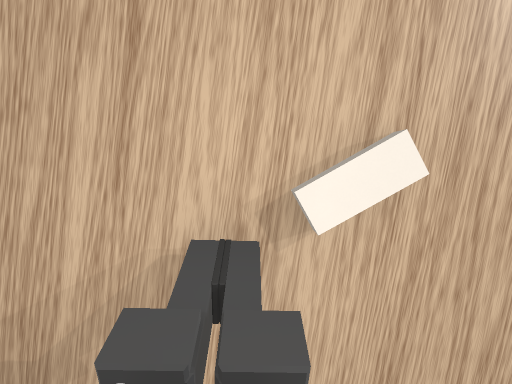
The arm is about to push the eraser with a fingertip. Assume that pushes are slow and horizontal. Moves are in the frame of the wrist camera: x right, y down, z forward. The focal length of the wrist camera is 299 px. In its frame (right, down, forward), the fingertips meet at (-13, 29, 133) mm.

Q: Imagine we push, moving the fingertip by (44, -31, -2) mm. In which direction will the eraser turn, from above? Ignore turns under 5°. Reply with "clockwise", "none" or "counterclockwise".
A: clockwise
